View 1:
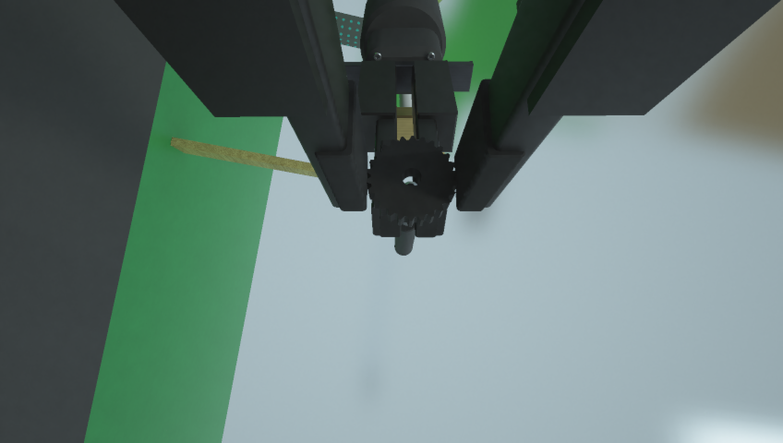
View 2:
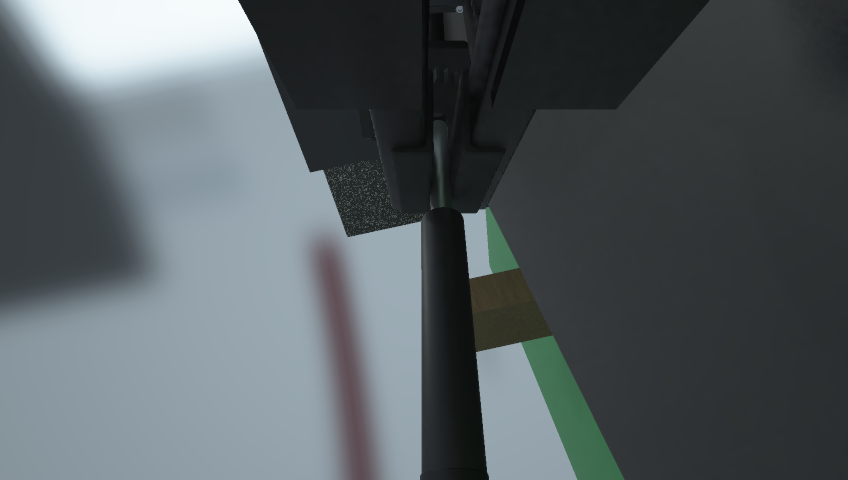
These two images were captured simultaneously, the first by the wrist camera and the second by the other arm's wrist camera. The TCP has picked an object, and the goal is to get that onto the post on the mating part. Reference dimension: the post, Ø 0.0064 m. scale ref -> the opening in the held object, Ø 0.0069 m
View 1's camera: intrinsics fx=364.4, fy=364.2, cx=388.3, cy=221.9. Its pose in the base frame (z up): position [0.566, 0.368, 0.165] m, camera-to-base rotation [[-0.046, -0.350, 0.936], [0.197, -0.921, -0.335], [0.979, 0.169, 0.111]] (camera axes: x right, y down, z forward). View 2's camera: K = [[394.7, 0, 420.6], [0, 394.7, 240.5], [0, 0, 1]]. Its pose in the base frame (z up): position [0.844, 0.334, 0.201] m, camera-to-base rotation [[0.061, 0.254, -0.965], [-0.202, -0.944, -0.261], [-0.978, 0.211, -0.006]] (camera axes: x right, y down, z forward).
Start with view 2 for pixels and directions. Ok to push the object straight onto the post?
Yes. It's lined up and straight, so push it straight on.
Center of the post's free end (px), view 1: (410, 187)
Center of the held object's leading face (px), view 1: (410, 185)
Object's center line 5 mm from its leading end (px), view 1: (411, 180)
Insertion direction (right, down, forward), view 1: [0.02, 0.27, 0.96]
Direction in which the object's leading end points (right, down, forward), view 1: [0.02, 0.27, 0.96]
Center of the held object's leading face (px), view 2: (437, 121)
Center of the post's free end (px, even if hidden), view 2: (438, 125)
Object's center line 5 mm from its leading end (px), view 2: (437, 113)
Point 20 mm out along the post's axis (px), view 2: (436, 95)
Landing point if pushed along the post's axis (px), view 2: (438, 125)
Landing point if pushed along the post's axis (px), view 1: (410, 187)
